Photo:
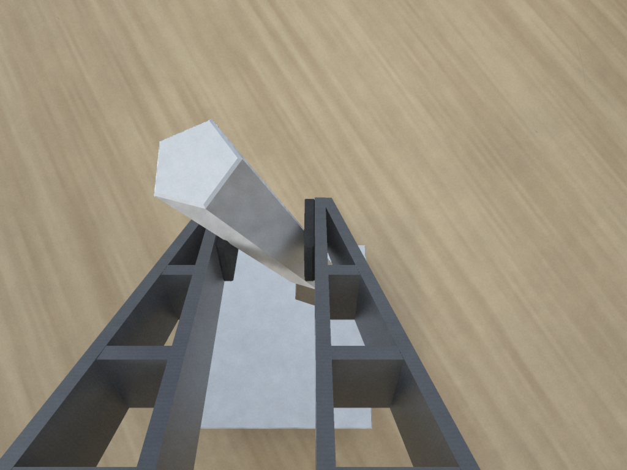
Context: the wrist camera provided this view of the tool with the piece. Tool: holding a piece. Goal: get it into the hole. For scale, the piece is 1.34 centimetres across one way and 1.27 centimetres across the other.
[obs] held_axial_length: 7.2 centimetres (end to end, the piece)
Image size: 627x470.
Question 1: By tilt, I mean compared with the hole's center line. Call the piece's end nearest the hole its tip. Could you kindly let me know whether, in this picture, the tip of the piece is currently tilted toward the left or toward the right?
The tip is tilted toward the right.
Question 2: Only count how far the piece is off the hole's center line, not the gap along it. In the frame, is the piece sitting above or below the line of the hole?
Below
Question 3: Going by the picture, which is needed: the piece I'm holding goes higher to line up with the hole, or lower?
higher
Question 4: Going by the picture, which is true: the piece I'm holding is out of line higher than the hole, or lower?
lower
